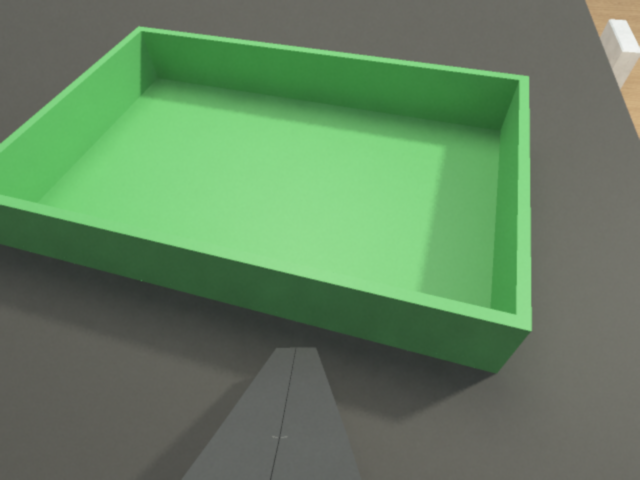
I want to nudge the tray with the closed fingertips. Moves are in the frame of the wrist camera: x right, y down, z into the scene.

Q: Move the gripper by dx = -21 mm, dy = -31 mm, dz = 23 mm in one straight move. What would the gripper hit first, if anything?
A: The tray

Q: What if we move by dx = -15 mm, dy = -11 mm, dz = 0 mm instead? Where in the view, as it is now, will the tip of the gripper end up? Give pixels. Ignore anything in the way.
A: [251, 325]

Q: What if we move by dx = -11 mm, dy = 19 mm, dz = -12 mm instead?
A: [256, 437]
